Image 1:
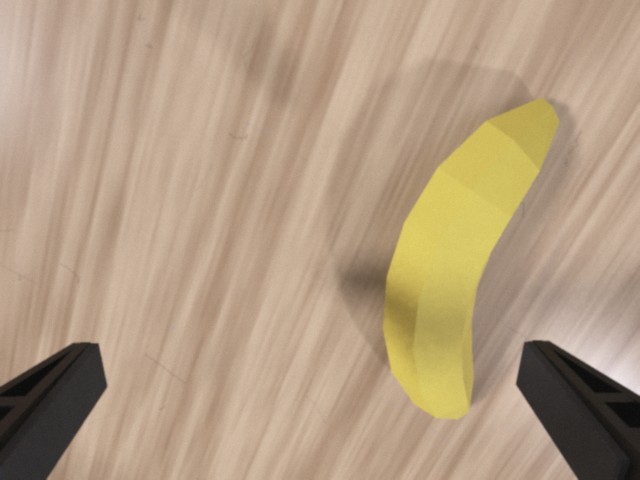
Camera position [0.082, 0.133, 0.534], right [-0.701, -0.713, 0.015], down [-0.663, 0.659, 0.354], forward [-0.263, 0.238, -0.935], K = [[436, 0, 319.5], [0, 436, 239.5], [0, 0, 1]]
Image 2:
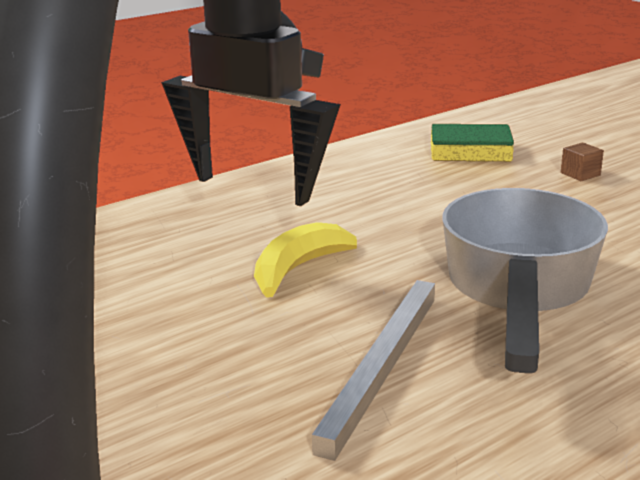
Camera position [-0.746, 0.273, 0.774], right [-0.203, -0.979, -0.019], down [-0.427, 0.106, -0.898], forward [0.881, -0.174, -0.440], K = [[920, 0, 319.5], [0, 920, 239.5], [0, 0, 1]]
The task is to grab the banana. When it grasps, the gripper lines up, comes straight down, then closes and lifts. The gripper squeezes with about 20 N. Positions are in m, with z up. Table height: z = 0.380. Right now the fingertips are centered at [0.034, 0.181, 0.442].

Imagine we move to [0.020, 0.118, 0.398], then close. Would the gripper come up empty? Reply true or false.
true
